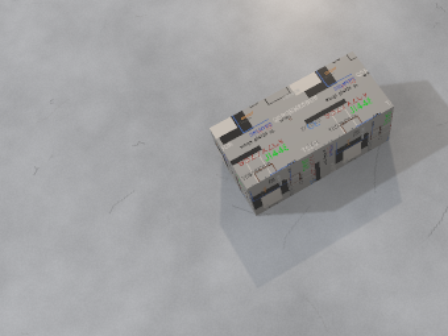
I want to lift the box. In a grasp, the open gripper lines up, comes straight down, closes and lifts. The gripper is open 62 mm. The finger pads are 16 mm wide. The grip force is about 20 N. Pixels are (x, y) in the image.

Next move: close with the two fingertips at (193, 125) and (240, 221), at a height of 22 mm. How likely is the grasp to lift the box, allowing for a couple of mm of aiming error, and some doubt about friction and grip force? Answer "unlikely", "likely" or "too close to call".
too close to call
